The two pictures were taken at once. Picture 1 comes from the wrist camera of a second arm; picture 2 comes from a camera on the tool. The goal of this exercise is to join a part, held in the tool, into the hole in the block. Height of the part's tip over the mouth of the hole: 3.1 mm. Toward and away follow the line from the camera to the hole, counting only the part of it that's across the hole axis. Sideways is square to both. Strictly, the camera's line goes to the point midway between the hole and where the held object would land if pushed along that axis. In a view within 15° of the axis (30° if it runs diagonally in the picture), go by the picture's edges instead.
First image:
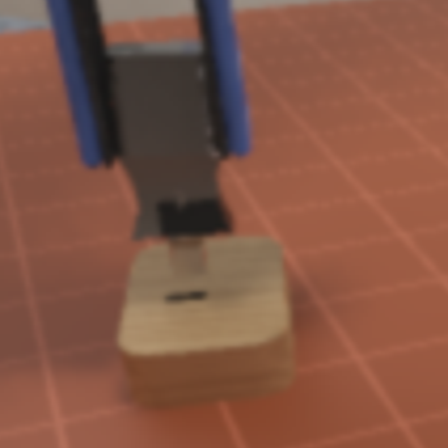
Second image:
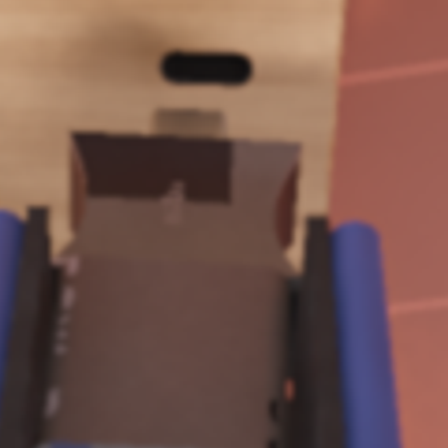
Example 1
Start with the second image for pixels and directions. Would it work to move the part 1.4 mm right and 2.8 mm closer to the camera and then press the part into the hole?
Not yet. Swing the part's back end 5° closer to the camera, pivoting on its tip. Then make that move, and slide it straight in.

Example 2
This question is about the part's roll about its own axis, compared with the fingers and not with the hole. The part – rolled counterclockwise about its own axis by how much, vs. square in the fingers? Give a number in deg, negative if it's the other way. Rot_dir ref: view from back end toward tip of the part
0
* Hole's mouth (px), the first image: (186, 296)
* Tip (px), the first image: (191, 274)
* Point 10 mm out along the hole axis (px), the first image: (175, 245)
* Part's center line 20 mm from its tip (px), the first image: (174, 165)
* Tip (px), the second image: (188, 118)
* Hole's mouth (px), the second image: (206, 68)
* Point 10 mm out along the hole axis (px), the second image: (206, 137)
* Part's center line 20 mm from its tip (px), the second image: (175, 290)
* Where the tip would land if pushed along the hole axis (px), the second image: (189, 97)
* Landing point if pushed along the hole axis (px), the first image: (194, 289)

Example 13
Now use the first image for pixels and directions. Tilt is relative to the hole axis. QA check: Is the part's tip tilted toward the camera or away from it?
The tip is tilted 4° toward the camera.
